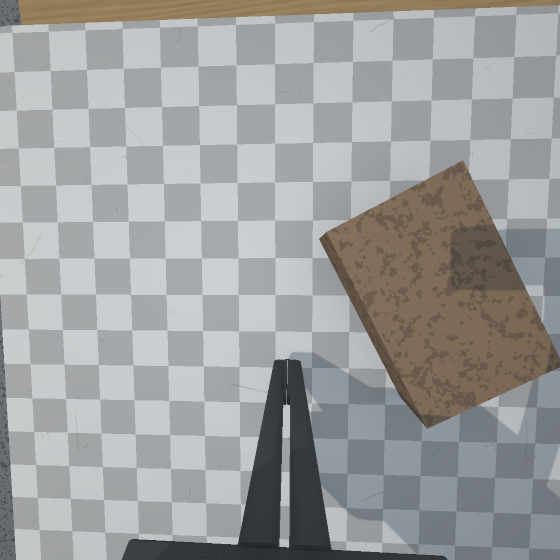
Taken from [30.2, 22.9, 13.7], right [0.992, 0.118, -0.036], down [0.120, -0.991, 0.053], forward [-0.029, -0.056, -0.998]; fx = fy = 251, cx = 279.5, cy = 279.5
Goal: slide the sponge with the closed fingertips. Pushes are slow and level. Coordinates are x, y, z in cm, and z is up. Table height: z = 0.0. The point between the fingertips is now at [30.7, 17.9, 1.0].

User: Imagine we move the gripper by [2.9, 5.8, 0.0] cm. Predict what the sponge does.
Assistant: It slides, and turns clockwise by about 20° (seen from above).

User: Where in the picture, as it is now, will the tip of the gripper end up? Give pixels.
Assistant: [359, 257]
